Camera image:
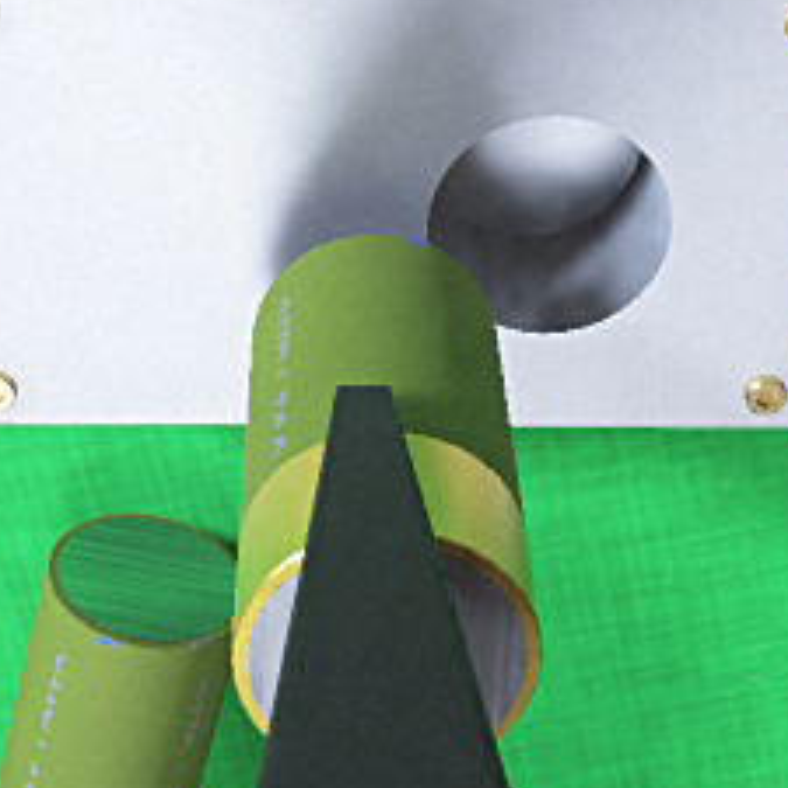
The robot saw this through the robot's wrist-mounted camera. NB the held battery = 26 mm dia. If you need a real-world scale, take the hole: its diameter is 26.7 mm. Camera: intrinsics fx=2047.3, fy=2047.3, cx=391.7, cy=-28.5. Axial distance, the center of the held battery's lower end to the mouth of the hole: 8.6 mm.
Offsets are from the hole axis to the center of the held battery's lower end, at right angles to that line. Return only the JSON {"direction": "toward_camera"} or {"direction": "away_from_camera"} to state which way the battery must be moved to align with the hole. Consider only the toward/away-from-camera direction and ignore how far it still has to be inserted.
{"direction": "toward_camera"}

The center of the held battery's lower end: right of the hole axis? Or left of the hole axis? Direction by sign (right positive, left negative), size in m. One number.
-0.0202

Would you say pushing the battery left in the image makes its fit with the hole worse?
Yes

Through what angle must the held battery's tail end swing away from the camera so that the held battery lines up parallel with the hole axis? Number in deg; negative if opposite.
0

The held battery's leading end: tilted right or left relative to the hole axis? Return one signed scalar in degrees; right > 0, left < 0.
0

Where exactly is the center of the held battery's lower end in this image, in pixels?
[374, 340]

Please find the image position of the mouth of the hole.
[550, 227]

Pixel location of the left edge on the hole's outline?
[428, 242]

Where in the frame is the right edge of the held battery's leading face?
[495, 326]

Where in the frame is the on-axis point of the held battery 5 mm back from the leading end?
[375, 366]

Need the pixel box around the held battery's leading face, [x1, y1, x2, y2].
[252, 233, 496, 443]

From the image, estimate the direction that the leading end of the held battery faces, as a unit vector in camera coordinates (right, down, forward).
[-0.03, -0.37, 0.93]

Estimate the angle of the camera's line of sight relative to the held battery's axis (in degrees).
32

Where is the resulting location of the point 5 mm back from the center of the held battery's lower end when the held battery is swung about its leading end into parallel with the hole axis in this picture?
[375, 366]

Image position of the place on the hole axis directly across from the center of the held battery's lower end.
[558, 267]

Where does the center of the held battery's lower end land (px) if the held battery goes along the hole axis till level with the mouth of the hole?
[372, 298]
